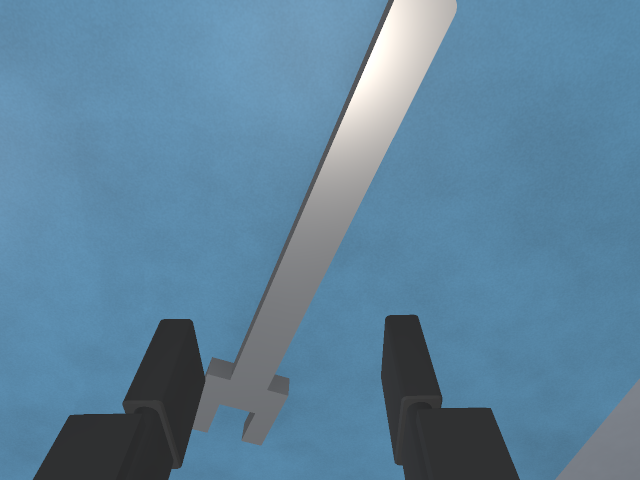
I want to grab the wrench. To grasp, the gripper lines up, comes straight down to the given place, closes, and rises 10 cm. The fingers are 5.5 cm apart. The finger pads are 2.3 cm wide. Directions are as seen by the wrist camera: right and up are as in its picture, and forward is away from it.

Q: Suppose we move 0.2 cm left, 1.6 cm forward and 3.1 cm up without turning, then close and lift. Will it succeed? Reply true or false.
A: true

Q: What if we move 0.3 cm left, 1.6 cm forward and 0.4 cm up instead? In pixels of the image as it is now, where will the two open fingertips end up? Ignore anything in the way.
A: (204, 327) and (366, 324)

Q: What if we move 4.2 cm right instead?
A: (340, 351) and (523, 348)

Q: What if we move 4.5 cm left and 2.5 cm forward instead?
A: (94, 333) and (247, 330)

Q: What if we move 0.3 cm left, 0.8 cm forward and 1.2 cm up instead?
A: (198, 306) and (370, 303)

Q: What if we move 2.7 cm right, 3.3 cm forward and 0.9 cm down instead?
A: (295, 354) and (441, 351)

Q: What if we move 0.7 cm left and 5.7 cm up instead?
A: (175, 161) and (358, 157)

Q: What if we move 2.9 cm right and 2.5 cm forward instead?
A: (299, 333) and (452, 330)
